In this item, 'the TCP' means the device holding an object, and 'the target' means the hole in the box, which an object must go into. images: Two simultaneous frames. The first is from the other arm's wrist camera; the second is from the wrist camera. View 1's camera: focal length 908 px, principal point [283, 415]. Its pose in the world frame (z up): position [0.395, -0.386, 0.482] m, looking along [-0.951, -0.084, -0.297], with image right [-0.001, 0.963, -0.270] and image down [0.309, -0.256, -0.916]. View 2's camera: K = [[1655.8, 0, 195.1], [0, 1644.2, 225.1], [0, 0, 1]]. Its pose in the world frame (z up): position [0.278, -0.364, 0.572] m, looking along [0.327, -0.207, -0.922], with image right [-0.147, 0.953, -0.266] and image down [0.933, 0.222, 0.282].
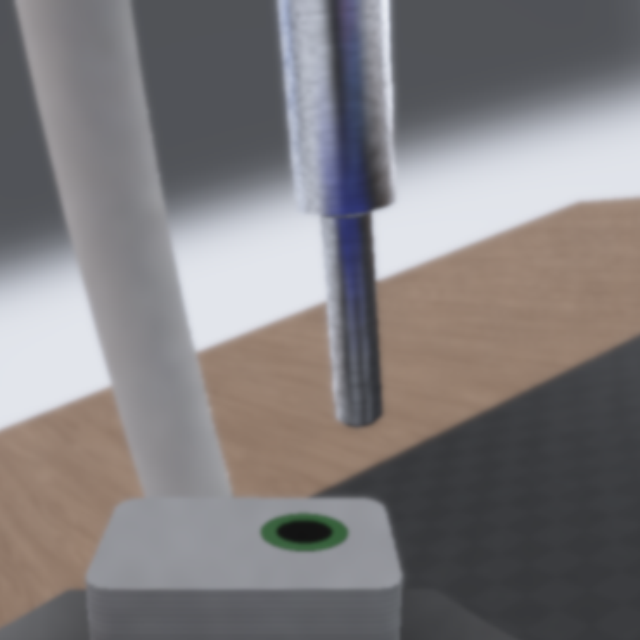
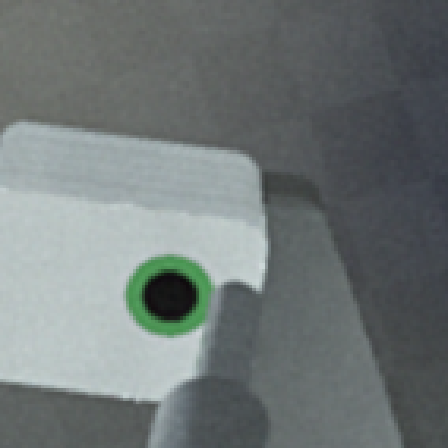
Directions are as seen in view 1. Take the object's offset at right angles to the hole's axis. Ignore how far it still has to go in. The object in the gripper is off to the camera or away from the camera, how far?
Away from the camera, 4.0 mm.
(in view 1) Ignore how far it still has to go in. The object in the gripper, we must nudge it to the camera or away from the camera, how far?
To the camera, 4.0 mm.
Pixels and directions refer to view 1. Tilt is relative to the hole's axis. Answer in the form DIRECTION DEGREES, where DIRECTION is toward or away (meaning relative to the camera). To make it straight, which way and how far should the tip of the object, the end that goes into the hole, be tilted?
toward 6.7
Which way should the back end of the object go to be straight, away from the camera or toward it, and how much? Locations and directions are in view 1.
Away from the camera, 6.7 degrees.
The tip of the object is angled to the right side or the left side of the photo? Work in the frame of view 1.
It is angled to the right side.
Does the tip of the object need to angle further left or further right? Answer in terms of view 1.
Further left
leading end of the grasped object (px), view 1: [359, 420]
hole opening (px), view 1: [304, 531]
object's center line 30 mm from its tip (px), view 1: [334, 31]
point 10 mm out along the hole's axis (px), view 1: [305, 416]
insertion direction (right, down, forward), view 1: [0.00, 0.95, 0.31]
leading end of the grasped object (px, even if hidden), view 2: [236, 300]
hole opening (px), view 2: [170, 296]
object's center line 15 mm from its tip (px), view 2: [217, 402]
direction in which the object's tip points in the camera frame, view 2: [0.11, -0.42, 0.90]
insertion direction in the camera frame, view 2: [0.00, -0.33, 0.94]
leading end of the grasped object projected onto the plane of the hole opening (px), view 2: [233, 261]
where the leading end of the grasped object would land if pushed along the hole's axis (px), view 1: [357, 513]
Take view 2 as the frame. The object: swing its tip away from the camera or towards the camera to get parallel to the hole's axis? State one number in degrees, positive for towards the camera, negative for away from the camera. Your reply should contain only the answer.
-5.5
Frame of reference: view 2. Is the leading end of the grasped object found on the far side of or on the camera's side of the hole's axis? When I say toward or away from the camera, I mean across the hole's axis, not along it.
camera's side
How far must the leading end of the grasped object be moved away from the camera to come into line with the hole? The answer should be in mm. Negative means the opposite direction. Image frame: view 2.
2.9
